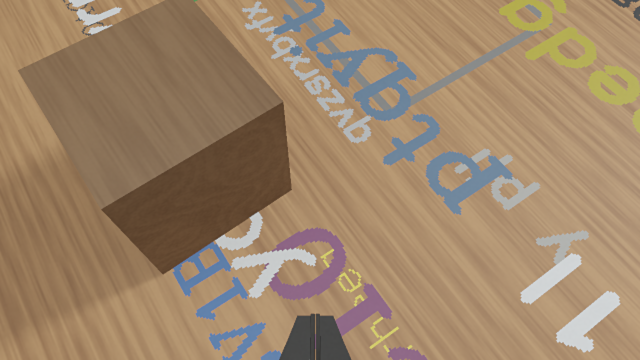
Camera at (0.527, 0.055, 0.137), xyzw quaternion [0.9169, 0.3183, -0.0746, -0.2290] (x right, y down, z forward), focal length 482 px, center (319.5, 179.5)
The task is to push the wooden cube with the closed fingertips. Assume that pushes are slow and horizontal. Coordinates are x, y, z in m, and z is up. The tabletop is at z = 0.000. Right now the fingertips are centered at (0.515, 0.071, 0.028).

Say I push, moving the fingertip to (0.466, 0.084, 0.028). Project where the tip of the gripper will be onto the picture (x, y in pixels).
(198, 169)

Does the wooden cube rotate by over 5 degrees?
No
